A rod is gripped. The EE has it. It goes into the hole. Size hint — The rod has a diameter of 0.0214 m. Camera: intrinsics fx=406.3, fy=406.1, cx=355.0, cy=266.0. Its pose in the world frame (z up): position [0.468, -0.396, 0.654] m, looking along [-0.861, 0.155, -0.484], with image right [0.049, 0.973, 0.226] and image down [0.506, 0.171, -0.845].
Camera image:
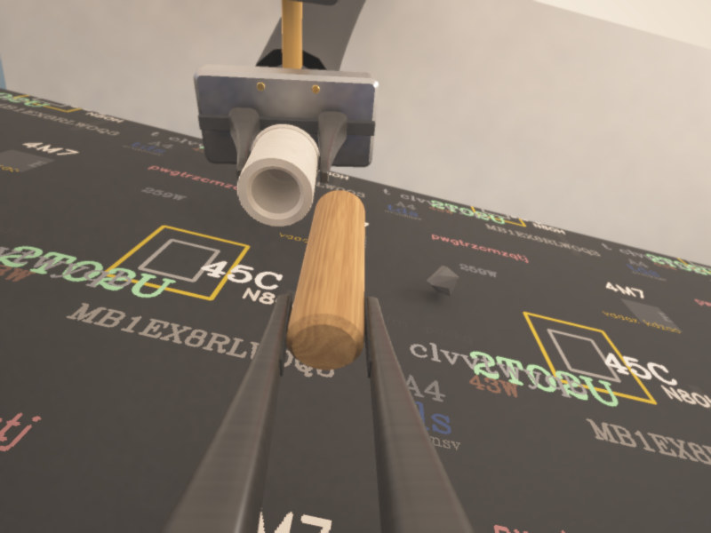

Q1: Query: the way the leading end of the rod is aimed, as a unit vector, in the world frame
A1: [-0.99, 0.05, 0.09]

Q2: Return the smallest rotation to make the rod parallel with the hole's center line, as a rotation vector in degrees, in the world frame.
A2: [0, 0, 3]

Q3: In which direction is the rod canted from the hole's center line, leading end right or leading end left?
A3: right

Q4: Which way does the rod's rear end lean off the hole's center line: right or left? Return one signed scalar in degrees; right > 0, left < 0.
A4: -3

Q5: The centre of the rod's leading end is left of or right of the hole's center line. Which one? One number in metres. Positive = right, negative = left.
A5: 0.029

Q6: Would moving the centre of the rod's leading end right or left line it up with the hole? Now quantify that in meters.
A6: left, 0.029 m
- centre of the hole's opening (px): x=275, y=193
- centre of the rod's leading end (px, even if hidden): x=340, y=211
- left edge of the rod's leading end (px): x=320, y=207
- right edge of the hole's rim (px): x=299, y=197
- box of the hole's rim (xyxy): [250, 170, 299, 215]
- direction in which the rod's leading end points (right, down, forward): [0.02, -0.57, 0.82]
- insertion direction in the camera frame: [-0.03, -0.57, 0.82]
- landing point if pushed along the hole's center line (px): x=340, y=202
